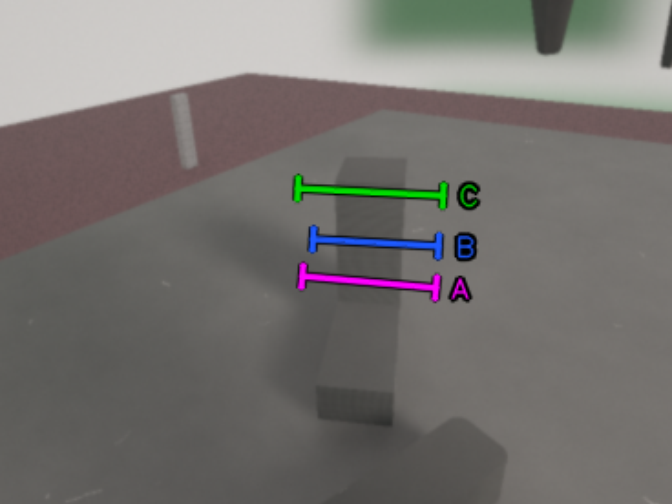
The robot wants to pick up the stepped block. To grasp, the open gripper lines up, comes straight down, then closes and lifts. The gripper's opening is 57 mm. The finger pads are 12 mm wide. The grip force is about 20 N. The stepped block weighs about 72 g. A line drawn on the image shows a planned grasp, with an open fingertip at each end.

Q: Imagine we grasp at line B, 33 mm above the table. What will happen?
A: It's held firmly, and lifts cleanly.
